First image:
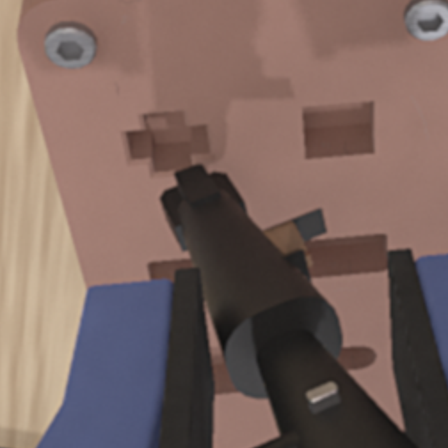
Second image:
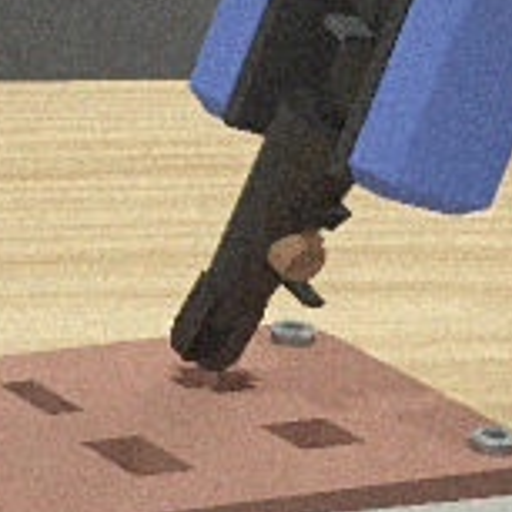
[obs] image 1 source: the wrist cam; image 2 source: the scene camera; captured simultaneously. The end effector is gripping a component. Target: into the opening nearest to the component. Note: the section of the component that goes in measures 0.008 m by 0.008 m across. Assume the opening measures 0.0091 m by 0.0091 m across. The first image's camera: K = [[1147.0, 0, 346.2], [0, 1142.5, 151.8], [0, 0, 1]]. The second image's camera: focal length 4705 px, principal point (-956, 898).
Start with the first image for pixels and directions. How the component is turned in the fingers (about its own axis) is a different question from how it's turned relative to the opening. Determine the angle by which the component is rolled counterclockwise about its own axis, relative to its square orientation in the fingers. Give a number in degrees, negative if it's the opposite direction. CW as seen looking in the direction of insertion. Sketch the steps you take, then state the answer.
Across its tip, its midline runs from (166, 199) to (217, 180)
Square in the fingers, that would run from (166, 196) to (217, 183)
So it's rolled about 8° counterclockwise
Final answer: 8
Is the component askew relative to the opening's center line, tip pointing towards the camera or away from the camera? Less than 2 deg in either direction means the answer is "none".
Away
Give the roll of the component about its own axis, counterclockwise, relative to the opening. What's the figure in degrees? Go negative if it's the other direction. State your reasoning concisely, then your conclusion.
Across its tip, its midline runs from (166, 199) to (217, 180)
Matched to the opening, that would run from (166, 197) to (217, 182)
So it's rolled about 6° counterclockwise
Final answer: 6
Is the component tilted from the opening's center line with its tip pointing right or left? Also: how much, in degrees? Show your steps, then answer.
Tip at (192, 189)
30 mm back along its center line: (282, 344)
If it were straight, that would be at (191, 414)
The difference has a component of 88.3 px right
At about 10.8 px/mm, that's 88.3 / 10.8 = 8.2 mm
Its rear end leans asin(8.2 / 30) = 16° that way, so its tip points left
Final answer: Left, 16 deg
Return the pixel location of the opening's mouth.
(168, 145)
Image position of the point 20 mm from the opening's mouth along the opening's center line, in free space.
(165, 280)
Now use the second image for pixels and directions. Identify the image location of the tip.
(197, 354)
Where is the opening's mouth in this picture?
(212, 376)
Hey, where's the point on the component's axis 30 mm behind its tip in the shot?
(330, 124)
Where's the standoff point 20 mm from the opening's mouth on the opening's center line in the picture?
(234, 201)
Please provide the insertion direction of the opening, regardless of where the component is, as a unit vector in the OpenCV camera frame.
[-0.01, 0.90, 0.43]
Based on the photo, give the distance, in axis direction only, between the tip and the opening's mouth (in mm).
3.6 mm
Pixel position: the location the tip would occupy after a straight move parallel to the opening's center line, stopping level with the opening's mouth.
(193, 386)
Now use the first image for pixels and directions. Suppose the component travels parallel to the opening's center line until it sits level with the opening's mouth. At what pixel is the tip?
(192, 167)
